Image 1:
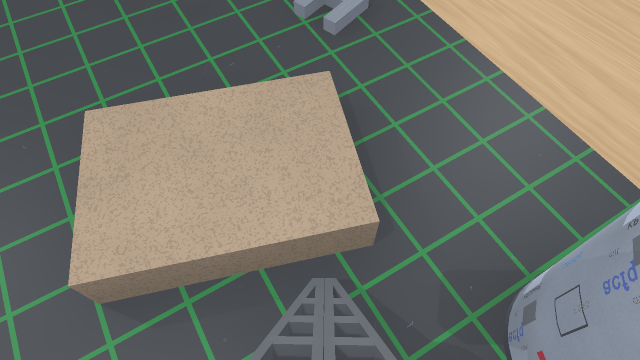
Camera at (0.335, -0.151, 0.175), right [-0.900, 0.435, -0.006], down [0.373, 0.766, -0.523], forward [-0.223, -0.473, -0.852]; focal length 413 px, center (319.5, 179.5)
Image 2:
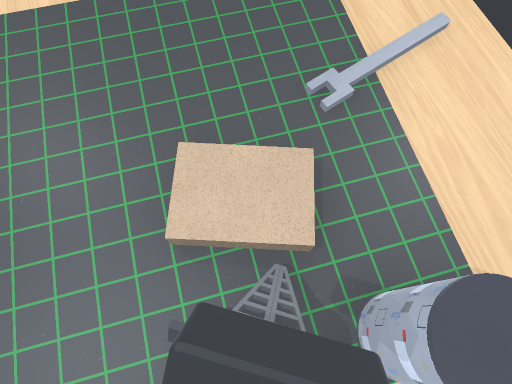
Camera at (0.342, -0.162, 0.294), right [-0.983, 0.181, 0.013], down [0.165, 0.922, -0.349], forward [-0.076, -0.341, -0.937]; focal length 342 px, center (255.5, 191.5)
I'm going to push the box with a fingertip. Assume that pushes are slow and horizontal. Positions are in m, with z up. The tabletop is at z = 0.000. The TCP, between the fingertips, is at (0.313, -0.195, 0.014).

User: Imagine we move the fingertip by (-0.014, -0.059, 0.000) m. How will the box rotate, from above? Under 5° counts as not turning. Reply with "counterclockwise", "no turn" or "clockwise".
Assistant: counterclockwise
